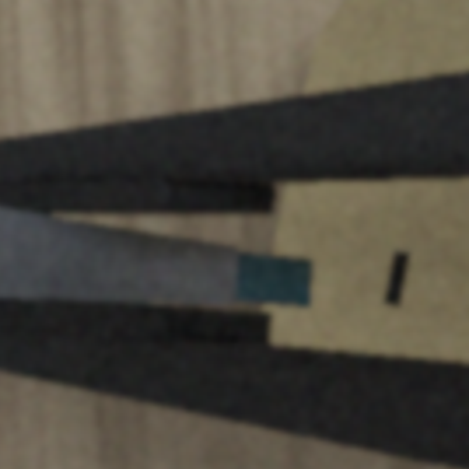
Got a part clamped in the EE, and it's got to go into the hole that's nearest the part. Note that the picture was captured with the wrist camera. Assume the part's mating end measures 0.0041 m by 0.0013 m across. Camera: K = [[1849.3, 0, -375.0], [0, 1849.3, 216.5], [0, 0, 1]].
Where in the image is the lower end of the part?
(307, 283)
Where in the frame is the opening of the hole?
(396, 278)
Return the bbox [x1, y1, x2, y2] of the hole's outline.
[385, 252, 408, 304]
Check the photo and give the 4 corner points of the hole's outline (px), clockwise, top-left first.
(395, 252), (408, 255), (398, 304), (385, 301)
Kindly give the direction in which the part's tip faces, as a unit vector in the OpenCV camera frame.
[0.94, 0.09, 0.32]
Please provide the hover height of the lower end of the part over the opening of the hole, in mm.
10 mm
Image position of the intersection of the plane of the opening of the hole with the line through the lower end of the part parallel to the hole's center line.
(403, 297)
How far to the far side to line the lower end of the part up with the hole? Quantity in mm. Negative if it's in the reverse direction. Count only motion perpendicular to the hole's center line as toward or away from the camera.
1
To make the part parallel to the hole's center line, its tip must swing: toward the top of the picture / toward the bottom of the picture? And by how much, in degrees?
Down, 2°
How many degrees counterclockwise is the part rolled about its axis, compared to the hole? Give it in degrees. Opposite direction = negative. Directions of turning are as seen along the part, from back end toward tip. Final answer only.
8
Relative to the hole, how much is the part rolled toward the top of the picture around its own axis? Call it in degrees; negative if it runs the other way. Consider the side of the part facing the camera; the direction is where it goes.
8
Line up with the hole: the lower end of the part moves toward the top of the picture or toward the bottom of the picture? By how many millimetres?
Up, 2 mm
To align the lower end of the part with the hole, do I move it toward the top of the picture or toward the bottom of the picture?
Up
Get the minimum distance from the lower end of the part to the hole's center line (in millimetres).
2 mm
